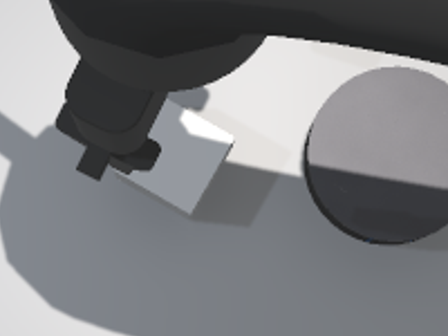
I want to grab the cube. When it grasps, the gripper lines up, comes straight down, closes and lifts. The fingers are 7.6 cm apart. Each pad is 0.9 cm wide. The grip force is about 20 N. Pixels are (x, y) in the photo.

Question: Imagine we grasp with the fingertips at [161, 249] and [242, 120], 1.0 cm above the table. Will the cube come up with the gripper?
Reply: Yes.
